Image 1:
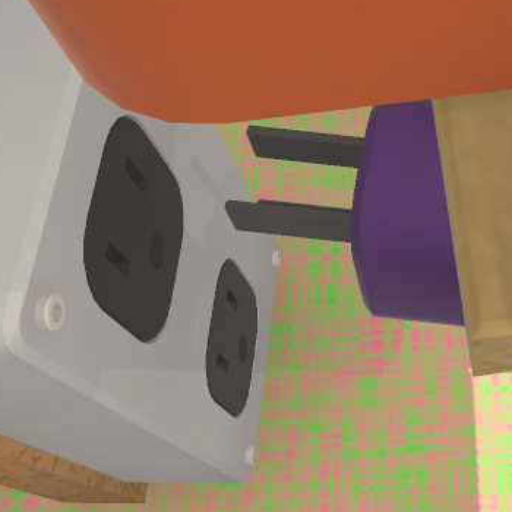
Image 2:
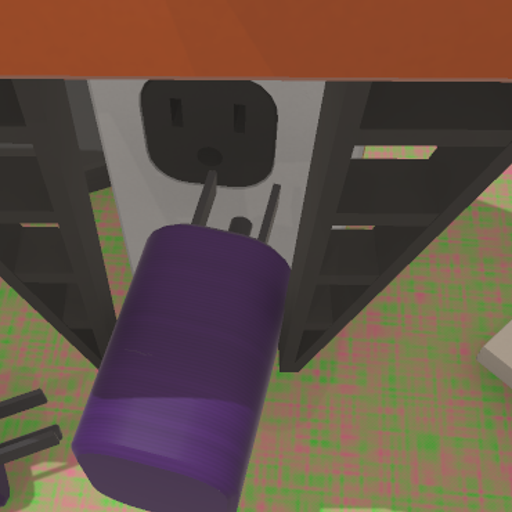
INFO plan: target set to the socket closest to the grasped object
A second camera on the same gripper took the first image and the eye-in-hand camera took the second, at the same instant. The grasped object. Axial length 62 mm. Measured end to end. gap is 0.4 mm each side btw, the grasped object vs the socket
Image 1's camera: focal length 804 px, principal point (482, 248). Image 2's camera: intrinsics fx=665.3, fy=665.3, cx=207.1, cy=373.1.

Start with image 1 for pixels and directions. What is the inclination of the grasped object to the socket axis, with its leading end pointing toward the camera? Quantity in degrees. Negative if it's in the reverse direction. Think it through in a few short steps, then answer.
If it were straight, the grasped object would be seen about 74° from end-on
It's seen about 73° from end-on
Its rear end leans 74 - 73 = 1° toward the camera, so its leading end points away from the camera
So: -1

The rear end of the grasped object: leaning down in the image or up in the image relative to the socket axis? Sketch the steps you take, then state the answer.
Leading end at (248, 194)
20 mm back along its center line: (379, 209)
If it were straight, that would be at (380, 196)
The difference has a component of 12.9 px down in the image
At about 6.61 px/mm, that's 12.9 / 6.61 = 2.0 mm
Its rear end leans asin(2.0 / 20) = 6° that way, so its leading end points up in the image
So: down

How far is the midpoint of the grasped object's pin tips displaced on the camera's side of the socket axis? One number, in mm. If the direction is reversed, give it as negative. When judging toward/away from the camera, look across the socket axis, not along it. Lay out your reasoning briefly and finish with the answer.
Image 1: leading end at (248, 194), socket at (141, 233)
Image 2: leading end at (243, 204), socket at (208, 135)
Let g be the gap along the axis, d the offset away from image 1's camera, and s the offset downward in image 1
s ≈ -5.8 mm
In image 1 it looks 14.8 mm out along the axis: 0.92 g + 0.39 d + 0.01 s = 14.8
In image 2 it looks 9.9 mm across the axis (right is positive): 0.62 d - 0.79 s = 9.9
Solving: g = 12.5 mm, d = 8.6 mm
So: -8.6

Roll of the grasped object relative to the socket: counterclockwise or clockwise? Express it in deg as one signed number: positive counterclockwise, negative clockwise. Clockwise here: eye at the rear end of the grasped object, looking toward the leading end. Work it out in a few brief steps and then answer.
Across its leading end, its midline runs from (237, 236) to (259, 155)
Matched to the socket, that would run from (237, 236) to (258, 154)
So it's rolled about 2° clockwise
So: -2

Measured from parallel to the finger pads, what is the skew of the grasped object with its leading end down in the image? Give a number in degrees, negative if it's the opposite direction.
-15
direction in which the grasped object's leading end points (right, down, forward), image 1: [-0.99, -0.11, 0.02]
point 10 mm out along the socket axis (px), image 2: (200, 172)
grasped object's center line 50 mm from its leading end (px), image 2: (174, 428)
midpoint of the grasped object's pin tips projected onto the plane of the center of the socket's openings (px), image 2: (251, 158)
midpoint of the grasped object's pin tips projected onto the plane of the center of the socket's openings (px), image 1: (165, 193)
